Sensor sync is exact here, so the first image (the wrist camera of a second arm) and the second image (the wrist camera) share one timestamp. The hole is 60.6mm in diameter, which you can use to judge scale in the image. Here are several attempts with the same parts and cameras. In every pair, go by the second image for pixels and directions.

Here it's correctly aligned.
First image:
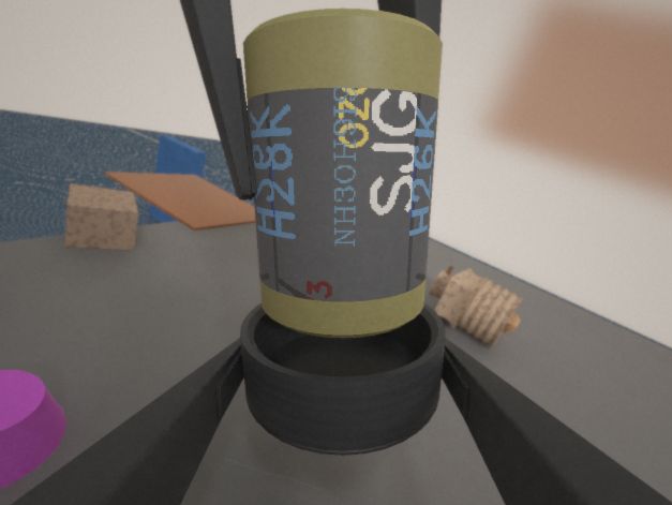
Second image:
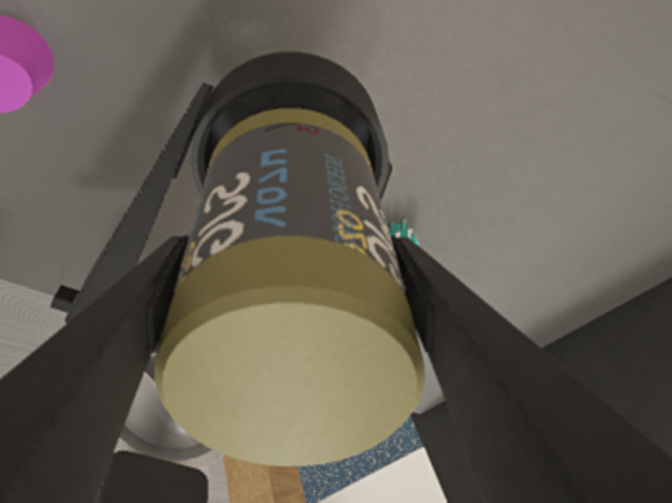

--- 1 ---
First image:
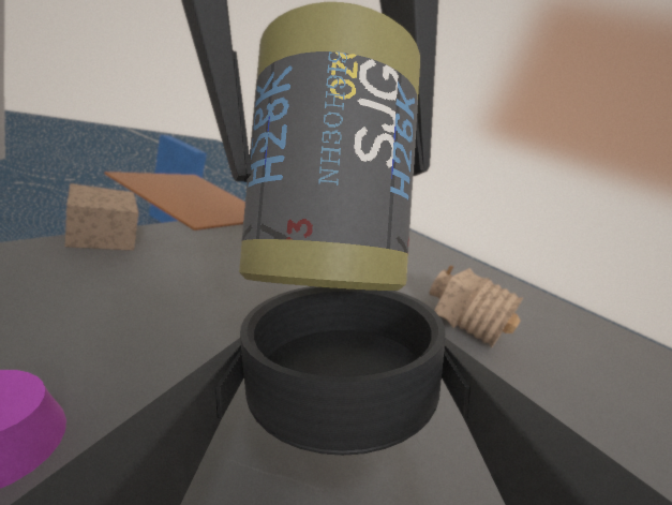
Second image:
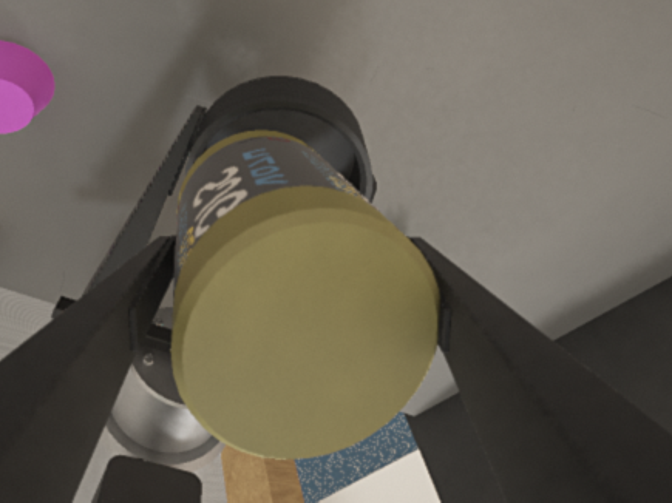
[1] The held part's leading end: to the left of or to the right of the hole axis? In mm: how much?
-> left, 6.7 mm
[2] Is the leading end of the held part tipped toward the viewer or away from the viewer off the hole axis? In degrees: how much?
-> away, 17.0°
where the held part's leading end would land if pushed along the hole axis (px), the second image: (260, 184)
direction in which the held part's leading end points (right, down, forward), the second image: [-0.20, -0.20, 0.96]

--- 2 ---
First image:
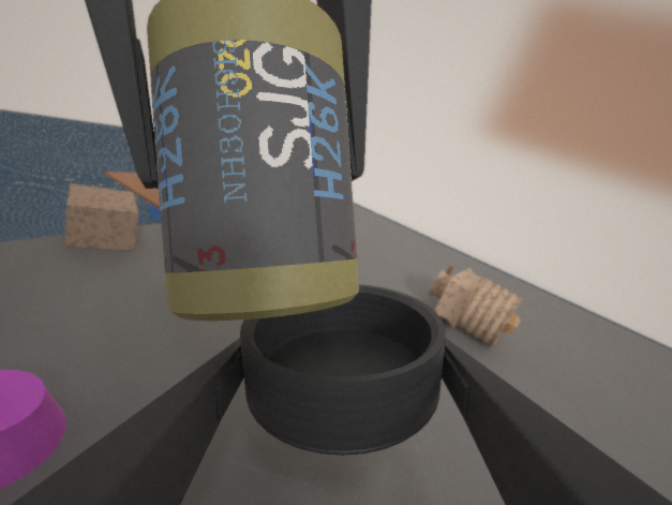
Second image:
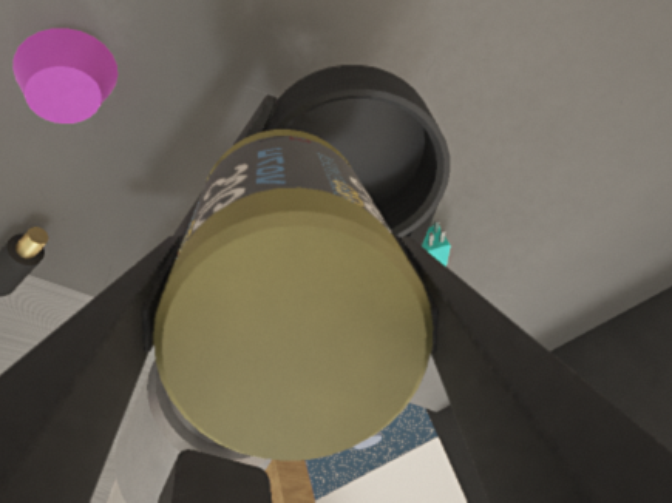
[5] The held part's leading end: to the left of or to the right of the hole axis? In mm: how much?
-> left, 26.0 mm
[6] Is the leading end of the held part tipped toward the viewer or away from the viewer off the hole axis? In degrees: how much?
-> away, 15.9°
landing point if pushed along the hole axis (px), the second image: (282, 185)
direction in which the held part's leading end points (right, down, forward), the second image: [-0.04, -0.20, 0.98]

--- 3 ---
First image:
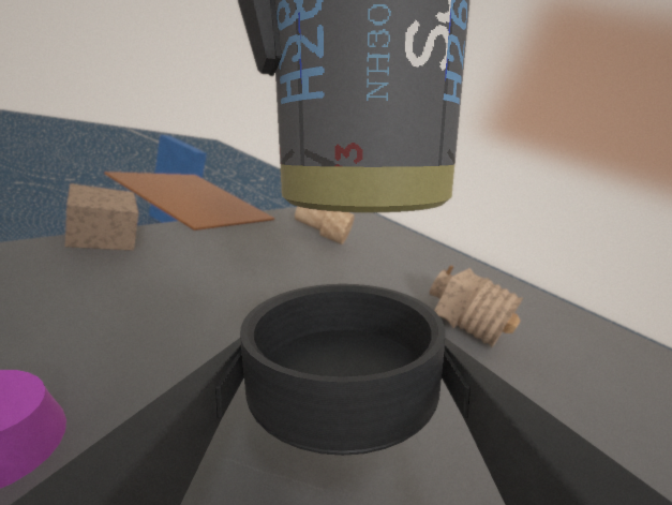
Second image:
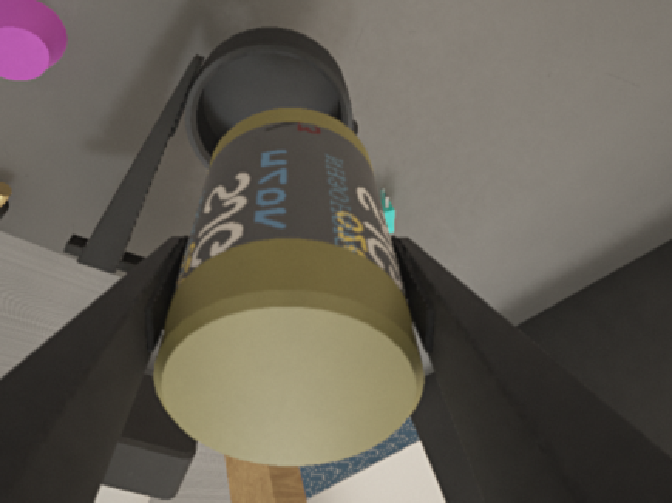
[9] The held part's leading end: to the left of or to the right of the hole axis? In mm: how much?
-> right, 8.8 mm
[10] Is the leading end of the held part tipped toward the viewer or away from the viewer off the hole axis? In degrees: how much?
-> toward, 0.4°
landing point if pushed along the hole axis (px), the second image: (290, 122)
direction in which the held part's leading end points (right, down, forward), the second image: [0.01, -0.48, 0.88]
